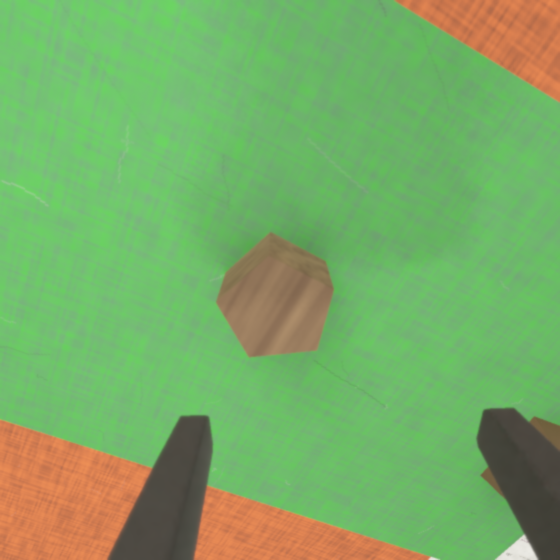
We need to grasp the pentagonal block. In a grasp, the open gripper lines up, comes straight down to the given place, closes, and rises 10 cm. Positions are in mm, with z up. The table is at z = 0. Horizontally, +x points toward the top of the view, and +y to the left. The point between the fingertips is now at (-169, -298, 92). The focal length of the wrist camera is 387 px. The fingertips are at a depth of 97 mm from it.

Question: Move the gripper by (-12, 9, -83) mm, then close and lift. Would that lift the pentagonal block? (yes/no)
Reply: yes
